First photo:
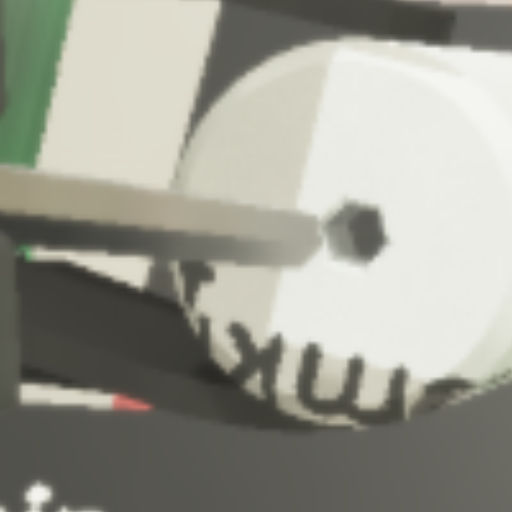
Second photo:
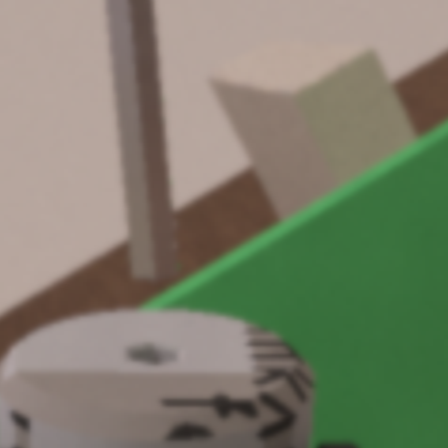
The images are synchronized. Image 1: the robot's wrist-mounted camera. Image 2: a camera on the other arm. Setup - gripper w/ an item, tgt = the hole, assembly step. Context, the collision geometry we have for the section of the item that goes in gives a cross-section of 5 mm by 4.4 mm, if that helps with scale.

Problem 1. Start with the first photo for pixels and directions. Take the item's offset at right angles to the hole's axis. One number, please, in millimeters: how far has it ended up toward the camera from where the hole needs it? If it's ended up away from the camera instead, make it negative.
-1 mm
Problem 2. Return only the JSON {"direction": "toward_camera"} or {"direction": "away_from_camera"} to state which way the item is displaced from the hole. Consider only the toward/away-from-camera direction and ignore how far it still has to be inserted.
{"direction": "away_from_camera"}
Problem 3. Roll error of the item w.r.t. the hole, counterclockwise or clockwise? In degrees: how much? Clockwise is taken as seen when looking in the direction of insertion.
1° clockwise
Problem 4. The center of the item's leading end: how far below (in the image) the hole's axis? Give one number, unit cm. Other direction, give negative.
0.0
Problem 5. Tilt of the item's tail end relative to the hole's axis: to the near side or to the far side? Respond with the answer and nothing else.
Near side
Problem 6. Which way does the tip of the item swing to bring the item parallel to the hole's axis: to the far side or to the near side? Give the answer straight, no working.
Near side
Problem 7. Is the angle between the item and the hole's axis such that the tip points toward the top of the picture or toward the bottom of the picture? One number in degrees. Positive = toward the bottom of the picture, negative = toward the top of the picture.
+5
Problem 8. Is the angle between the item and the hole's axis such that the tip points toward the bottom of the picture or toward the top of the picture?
Down
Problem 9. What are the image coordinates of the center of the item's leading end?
(294, 238)
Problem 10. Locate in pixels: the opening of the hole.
(352, 236)
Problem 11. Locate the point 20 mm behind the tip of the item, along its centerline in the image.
(180, 225)
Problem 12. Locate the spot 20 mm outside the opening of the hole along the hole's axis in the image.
(248, 250)
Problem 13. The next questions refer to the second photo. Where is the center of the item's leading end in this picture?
(155, 273)
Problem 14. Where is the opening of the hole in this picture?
(154, 353)
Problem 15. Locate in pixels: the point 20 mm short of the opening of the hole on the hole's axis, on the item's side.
(156, 153)
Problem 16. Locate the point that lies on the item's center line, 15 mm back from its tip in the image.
(140, 118)
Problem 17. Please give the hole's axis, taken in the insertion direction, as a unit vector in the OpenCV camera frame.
[-0.01, 0.97, 0.25]
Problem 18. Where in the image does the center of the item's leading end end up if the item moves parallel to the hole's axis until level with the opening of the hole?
(155, 357)
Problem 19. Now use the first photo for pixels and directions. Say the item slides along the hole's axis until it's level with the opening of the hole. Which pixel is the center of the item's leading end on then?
(337, 232)
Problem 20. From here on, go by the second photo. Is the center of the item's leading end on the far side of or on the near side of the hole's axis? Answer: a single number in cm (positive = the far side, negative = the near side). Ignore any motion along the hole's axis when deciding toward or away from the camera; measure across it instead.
-0.1
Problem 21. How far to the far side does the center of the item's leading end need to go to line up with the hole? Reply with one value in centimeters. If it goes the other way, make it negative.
+0.1
